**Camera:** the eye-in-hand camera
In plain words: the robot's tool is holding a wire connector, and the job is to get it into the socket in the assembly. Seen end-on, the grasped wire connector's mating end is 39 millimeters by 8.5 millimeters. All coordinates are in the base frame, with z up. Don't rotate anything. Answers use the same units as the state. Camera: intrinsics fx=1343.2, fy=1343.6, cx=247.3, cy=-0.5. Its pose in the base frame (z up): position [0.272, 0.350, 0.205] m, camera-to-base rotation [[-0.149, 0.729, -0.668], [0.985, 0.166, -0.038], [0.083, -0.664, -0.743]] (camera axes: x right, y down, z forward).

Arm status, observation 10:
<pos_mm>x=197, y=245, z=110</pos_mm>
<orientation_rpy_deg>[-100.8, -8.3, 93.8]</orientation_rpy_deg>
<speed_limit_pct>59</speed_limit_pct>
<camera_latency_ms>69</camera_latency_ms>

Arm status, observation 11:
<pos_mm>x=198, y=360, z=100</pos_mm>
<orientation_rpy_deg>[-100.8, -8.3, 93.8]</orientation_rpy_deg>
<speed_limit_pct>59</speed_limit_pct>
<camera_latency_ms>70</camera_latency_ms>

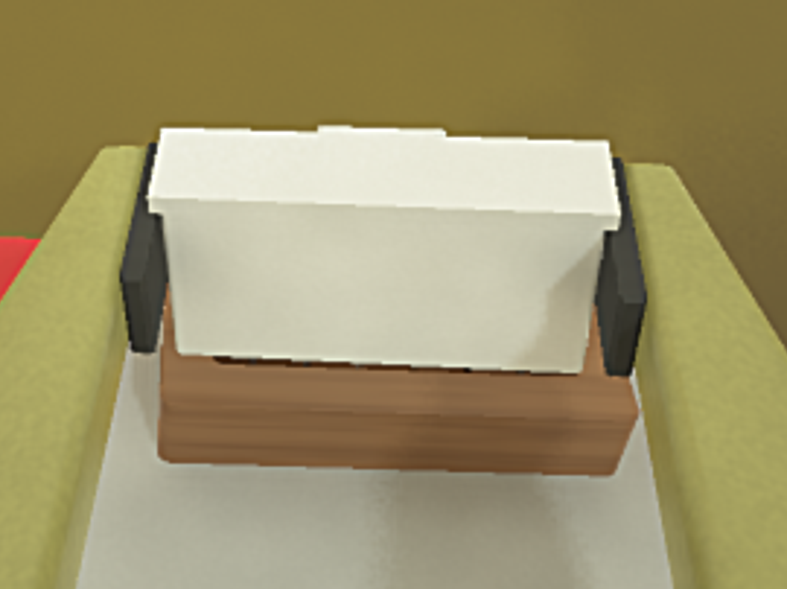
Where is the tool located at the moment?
x=198, y=360, z=100
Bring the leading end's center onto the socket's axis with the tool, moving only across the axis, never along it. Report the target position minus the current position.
x=-9, y=3, z=-2
